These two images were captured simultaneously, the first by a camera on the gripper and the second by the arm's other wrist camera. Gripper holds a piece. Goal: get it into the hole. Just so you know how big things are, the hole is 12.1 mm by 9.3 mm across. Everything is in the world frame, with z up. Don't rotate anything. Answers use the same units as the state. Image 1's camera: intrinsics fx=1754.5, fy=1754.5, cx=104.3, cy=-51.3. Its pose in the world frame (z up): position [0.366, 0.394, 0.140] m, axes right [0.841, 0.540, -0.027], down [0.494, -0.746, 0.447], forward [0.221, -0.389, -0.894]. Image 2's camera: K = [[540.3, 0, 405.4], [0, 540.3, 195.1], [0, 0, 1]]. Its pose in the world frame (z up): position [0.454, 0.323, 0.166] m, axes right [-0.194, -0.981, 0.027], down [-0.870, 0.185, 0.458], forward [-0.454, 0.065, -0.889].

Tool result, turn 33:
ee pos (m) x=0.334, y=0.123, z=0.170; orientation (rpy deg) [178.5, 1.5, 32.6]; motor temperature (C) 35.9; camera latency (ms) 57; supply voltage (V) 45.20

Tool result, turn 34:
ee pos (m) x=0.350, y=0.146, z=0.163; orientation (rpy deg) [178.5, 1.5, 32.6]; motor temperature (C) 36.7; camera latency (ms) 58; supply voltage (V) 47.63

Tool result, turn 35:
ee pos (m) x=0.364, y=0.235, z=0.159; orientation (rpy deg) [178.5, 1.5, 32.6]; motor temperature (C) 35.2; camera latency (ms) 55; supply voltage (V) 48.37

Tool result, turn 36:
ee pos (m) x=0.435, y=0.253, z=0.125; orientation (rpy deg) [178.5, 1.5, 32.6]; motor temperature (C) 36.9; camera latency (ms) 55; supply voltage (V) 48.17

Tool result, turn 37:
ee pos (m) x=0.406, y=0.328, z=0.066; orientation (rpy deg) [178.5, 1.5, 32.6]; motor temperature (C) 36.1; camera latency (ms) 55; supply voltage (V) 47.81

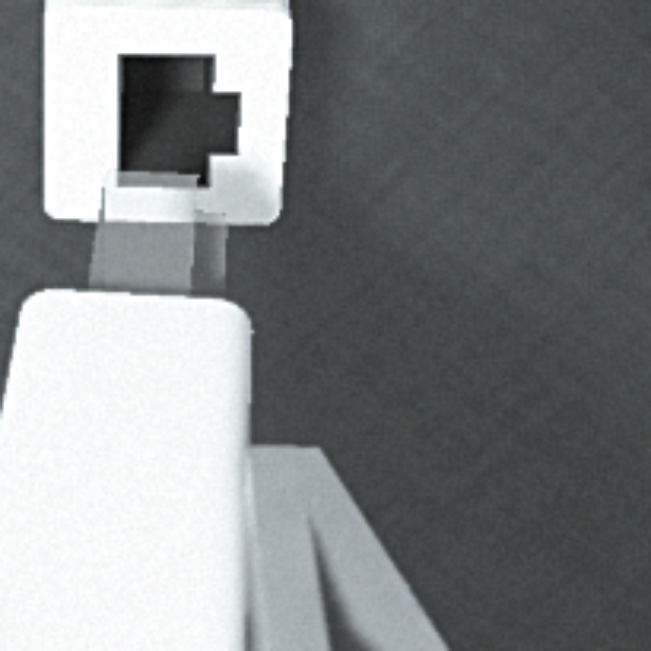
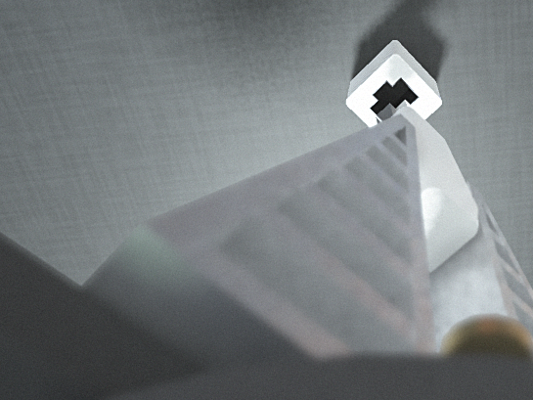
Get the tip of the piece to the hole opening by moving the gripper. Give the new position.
x=0.407, y=0.329, z=0.051

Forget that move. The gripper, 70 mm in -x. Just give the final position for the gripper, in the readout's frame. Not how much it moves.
x=0.336, y=0.328, z=0.066
